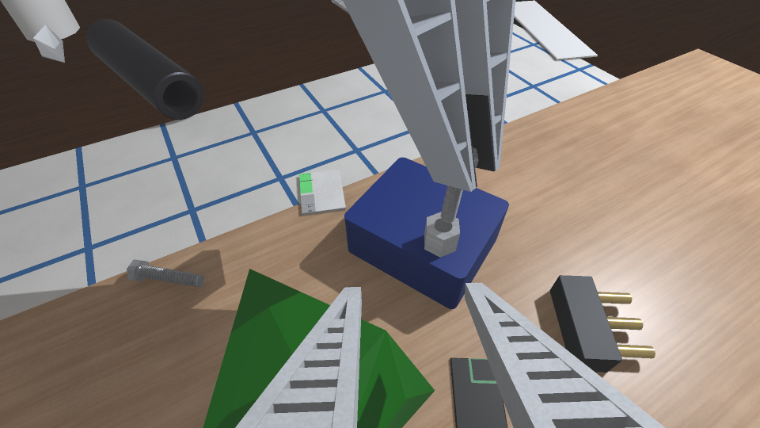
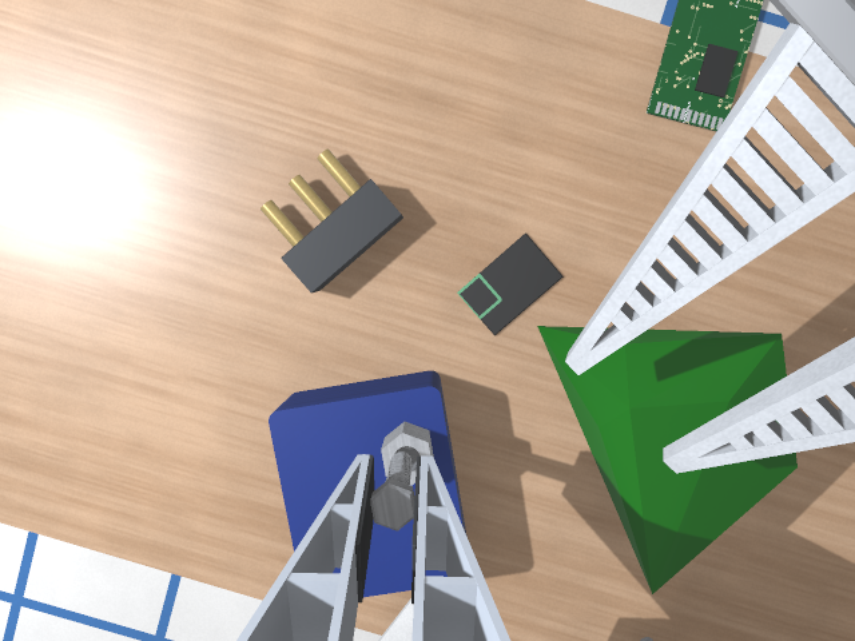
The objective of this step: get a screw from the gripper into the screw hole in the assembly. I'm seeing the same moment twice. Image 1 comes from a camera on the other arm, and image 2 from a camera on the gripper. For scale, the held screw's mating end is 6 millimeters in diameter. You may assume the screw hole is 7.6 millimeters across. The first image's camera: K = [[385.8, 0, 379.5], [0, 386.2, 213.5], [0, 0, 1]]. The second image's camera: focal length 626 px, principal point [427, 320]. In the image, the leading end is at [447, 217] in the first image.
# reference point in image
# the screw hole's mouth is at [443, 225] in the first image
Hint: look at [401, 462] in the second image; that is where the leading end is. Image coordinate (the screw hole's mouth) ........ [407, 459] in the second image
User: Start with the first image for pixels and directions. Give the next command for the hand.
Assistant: Shift the screw 1.2 mm left and 0.7 mm closer to the camera. Then push it straight in.
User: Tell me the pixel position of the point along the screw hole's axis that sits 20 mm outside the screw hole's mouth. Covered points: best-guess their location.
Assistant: [449, 190]
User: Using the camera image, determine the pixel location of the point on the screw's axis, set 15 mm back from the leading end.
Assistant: [454, 191]
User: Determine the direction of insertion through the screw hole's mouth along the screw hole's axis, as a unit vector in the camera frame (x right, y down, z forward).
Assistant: [0.00, 0.66, 0.75]
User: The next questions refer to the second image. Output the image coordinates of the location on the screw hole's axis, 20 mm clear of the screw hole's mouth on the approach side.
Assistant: [402, 485]
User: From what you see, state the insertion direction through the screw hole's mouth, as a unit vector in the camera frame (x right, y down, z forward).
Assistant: [0.02, -0.10, 0.99]
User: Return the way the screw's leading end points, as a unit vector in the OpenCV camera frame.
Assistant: [0.01, -0.07, 1.00]
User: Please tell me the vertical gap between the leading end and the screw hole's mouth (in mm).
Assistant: 4.4 mm
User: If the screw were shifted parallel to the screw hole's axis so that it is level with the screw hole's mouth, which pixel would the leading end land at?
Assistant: [402, 456]
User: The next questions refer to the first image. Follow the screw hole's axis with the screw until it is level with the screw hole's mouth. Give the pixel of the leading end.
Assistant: [446, 224]
